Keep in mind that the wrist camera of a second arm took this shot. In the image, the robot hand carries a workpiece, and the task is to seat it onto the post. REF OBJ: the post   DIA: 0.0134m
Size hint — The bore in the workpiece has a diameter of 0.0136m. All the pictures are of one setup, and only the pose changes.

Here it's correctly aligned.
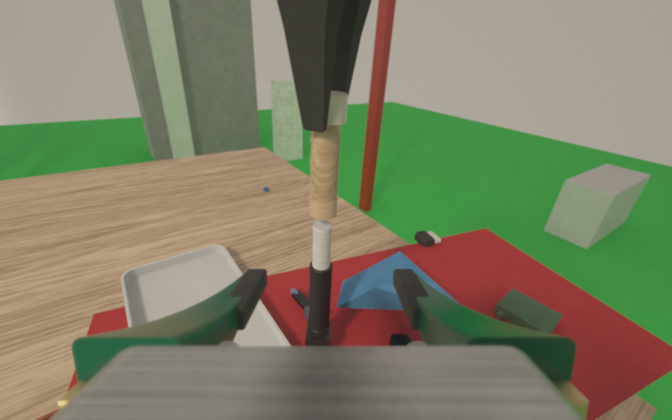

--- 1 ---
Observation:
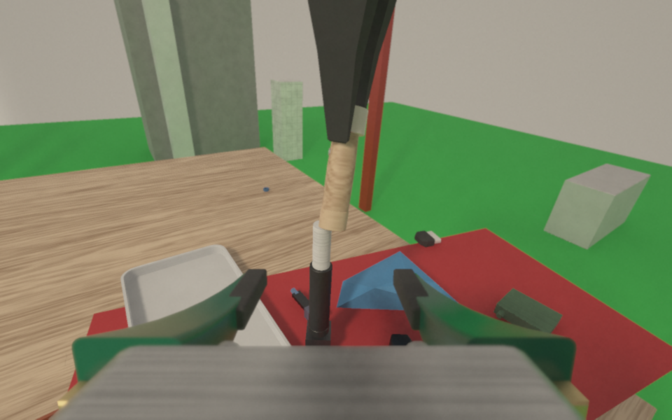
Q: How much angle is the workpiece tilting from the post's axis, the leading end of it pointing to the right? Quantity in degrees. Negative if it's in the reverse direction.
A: -6
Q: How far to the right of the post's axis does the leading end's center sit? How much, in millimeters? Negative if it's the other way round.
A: +6.8
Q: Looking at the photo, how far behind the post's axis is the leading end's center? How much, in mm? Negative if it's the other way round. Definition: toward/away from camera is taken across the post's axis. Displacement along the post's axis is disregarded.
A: -9.7

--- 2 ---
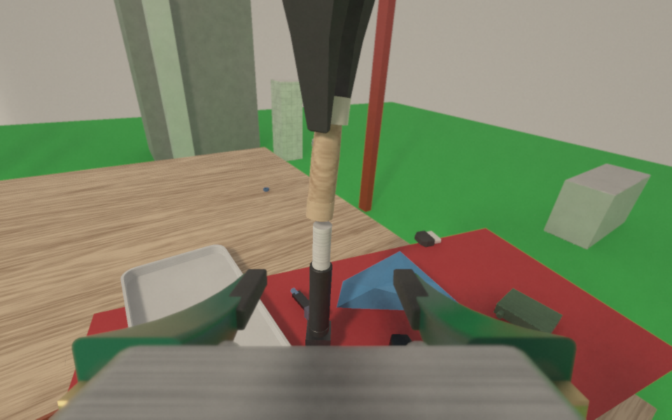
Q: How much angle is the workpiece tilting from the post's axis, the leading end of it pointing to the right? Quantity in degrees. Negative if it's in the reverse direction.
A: -4
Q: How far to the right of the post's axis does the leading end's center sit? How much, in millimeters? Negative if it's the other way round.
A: -2.5
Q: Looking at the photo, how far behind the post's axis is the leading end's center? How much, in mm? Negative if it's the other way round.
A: -1.0

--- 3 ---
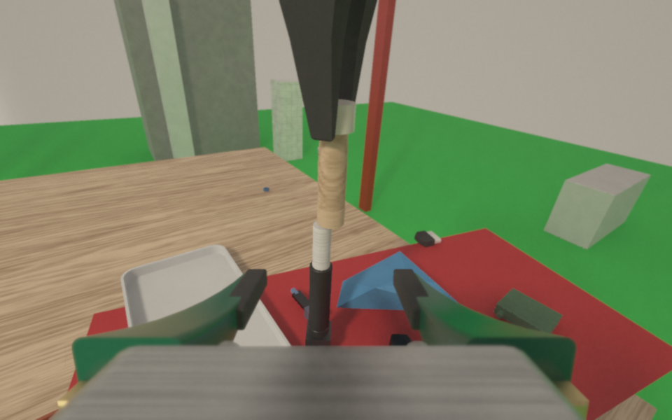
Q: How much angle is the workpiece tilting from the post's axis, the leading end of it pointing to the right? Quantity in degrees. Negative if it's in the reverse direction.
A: +1
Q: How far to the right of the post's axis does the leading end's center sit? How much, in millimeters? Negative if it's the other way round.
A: +5.5
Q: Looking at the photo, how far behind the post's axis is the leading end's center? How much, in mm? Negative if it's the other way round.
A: -4.3

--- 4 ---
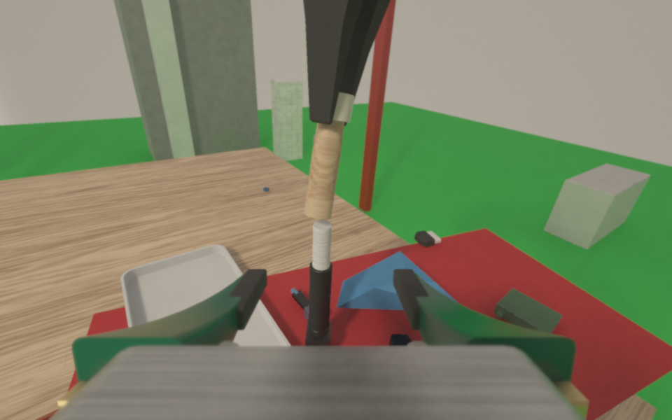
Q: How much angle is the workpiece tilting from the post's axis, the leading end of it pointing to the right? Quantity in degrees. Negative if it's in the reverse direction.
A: -6
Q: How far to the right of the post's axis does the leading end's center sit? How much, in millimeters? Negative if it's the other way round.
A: -3.7
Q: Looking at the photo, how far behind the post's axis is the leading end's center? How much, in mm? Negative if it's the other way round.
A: -3.1

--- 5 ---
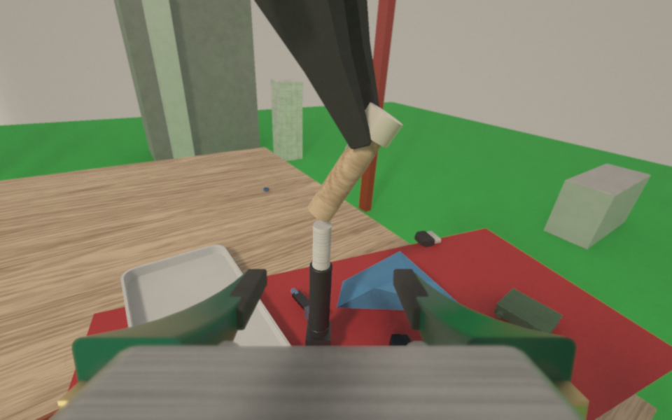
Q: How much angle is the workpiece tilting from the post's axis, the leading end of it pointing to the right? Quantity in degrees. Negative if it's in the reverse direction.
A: -29
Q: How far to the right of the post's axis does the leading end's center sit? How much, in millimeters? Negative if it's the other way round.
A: -2.5
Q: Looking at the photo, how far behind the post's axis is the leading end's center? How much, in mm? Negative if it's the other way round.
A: +1.1

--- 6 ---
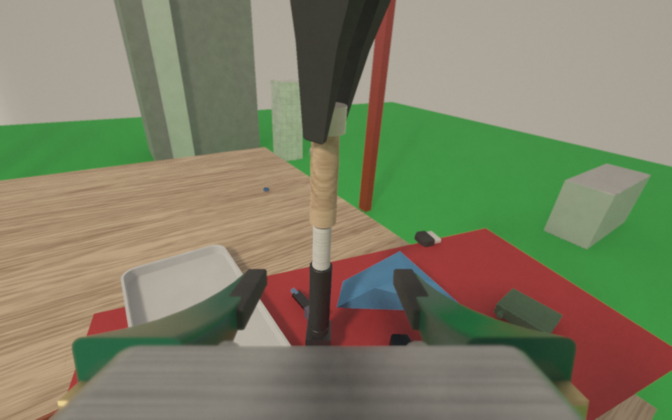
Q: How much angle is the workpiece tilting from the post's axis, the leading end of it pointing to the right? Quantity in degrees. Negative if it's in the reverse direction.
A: 0
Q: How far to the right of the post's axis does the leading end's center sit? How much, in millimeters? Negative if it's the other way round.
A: 0.0
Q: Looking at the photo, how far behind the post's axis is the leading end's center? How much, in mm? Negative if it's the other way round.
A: 0.0

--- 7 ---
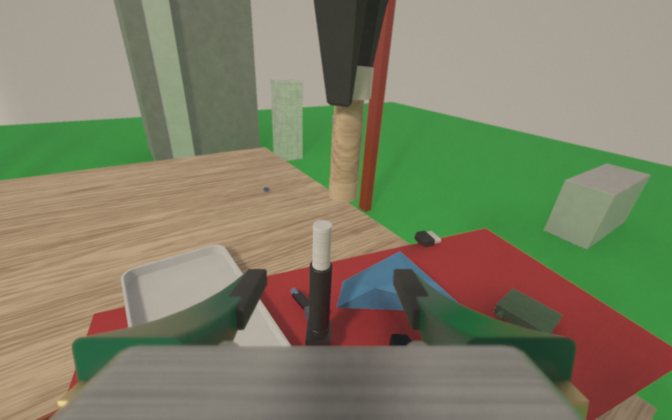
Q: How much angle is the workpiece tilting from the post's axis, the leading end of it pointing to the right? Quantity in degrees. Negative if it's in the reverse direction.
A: 0
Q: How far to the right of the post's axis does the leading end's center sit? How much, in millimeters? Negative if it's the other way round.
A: +13.1
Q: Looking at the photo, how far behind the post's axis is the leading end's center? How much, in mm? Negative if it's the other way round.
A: -0.9
